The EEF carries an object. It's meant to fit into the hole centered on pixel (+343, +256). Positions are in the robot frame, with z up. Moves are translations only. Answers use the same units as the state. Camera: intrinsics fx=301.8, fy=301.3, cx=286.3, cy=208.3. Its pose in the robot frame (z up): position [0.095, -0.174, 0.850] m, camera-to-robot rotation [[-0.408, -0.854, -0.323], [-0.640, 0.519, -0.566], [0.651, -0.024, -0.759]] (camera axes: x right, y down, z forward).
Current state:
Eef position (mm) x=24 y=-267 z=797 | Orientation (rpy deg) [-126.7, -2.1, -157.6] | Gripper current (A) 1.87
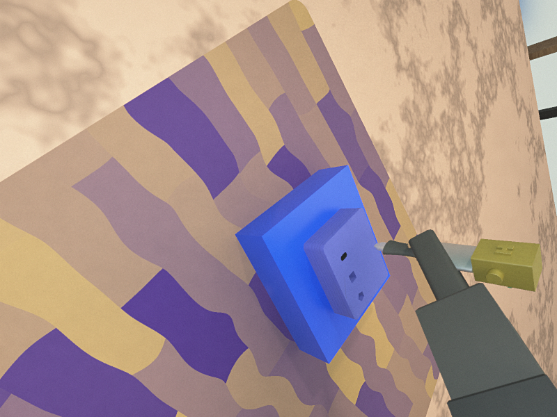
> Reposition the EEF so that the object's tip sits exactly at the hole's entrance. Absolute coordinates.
x=13 y=-270 z=773
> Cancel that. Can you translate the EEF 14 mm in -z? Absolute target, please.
x=24 y=-267 z=783
